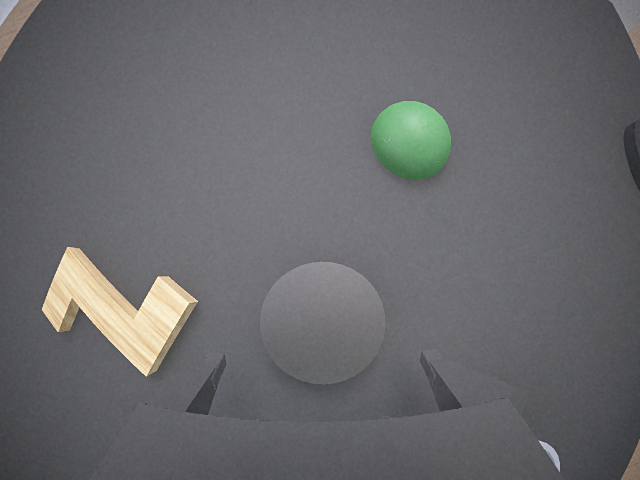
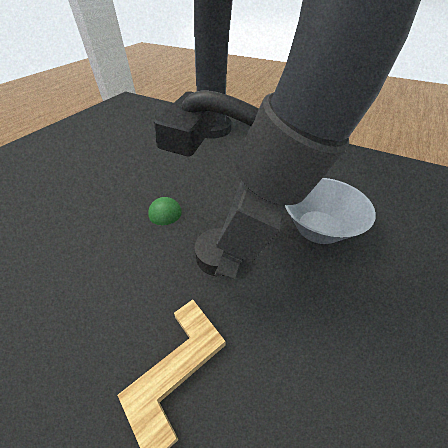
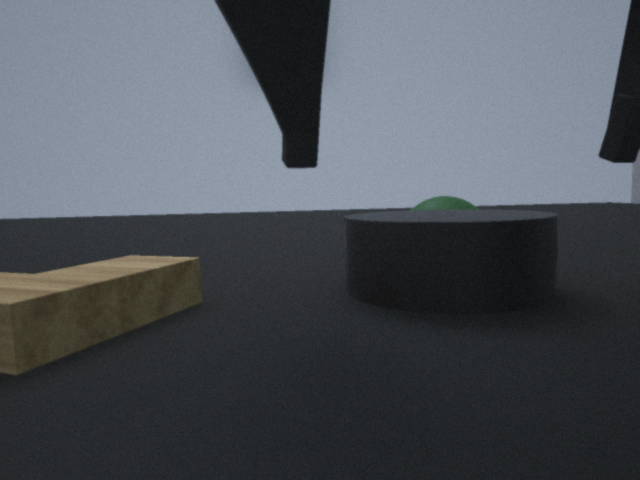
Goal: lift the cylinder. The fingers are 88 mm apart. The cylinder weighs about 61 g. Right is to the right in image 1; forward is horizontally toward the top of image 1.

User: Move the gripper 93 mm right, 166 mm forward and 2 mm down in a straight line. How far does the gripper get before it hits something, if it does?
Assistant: All the way
